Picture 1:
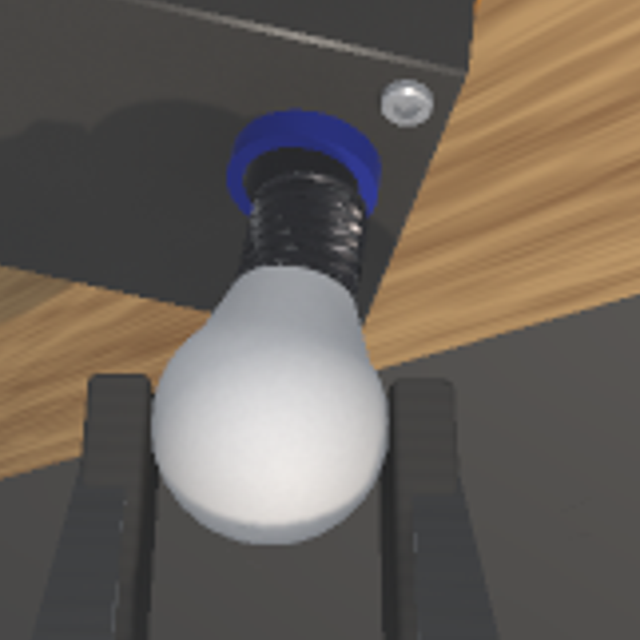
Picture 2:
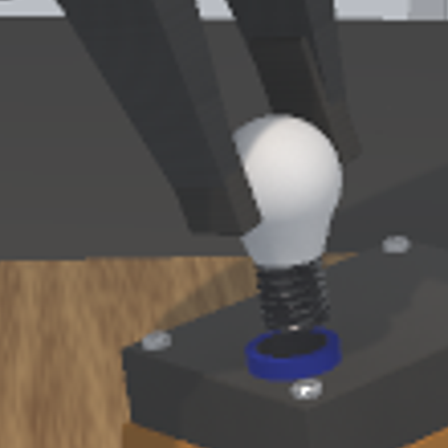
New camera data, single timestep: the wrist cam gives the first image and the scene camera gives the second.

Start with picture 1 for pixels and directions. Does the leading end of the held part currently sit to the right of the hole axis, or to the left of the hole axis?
Right

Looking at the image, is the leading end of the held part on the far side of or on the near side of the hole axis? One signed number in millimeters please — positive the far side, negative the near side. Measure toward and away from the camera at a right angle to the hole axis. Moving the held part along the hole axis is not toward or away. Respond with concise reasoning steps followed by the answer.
Picture 1: leading end at [312, 208], hole at [301, 188]
Picture 2: leading end at [296, 321], hole at [292, 343]
Let g be the gap along the axis, d the offset away from picture 1's camera, and s the offset to the right in picture 1
s ≈ 1.8 mm
In picture 1 it looks 1.9 mm out along the axis: 0.76 g + 0.65 d - 0.01 s = 1.9
In picture 2 it looks 1.5 mm across the axis (right is positive): -0.65 d - 0.76 s = 1.5
Solving: g = 6.3 mm, d = -4.4 mm
Final answer: -4.4
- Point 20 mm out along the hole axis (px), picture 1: [273, 320]
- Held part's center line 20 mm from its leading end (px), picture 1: [284, 348]
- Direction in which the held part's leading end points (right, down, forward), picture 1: [0.19, -0.83, 0.53]
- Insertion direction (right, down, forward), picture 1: [0.19, -0.83, 0.53]
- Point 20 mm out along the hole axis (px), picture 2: [279, 249]
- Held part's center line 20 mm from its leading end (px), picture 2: [284, 225]
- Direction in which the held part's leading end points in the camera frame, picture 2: [0.11, 0.91, 0.39]
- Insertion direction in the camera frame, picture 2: [0.11, 0.91, 0.39]
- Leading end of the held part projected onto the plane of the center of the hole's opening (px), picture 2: [300, 350]
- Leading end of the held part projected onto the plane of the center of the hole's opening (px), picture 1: [319, 168]
